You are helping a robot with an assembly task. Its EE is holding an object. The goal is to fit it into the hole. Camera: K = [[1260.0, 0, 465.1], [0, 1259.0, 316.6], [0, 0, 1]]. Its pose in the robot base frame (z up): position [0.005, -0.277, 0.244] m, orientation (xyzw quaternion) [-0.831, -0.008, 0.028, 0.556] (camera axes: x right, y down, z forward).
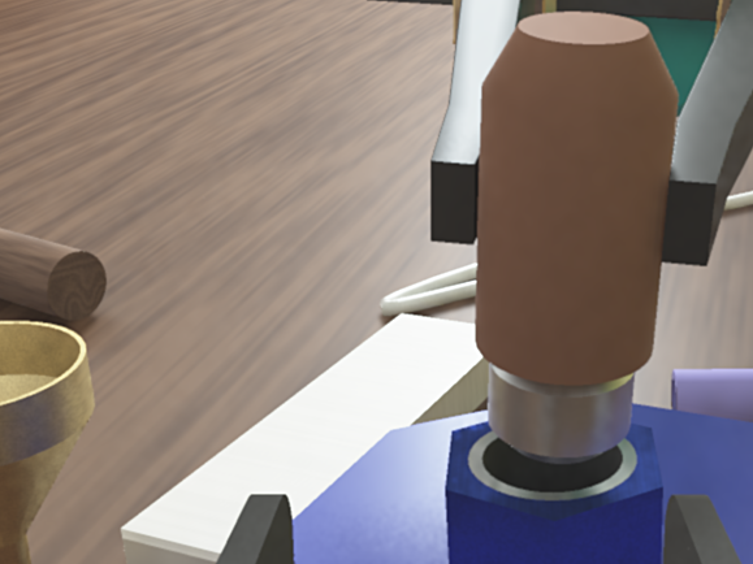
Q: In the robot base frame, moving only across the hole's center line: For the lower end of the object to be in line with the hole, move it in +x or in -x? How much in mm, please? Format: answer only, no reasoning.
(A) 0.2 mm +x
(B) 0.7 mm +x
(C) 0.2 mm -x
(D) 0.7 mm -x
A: D

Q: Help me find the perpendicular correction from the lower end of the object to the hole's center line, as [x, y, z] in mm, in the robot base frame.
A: [-0.7, 5.5, 0.0]

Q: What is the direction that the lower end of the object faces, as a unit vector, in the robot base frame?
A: [-0.06, 0.08, -1.00]

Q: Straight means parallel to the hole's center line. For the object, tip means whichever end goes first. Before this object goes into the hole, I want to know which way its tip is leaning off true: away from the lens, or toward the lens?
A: Away from the lens

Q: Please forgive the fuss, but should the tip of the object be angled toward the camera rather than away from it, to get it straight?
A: Yes

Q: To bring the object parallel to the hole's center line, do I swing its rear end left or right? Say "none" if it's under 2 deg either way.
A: left

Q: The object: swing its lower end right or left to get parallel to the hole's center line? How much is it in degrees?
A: right, 4 deg

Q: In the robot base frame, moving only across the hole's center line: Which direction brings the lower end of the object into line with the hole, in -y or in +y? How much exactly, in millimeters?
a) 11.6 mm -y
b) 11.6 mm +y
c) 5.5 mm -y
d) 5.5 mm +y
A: d

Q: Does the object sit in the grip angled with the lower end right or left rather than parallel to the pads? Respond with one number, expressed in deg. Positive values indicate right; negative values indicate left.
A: 0

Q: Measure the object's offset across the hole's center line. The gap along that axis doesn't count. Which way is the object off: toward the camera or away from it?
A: Toward the camera, 5.5 mm.

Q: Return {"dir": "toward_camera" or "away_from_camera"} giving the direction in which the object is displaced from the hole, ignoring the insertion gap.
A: {"dir": "toward_camera"}
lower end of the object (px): (557, 436)
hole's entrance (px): (552, 457)
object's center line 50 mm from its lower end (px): (581, 54)
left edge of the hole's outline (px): (482, 457)
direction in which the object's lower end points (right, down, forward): [-0.02, 0.89, 0.45]
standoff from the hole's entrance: 6.0 mm
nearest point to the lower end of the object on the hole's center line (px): (551, 417)
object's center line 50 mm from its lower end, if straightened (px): (552, 47)
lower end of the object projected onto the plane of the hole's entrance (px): (558, 477)
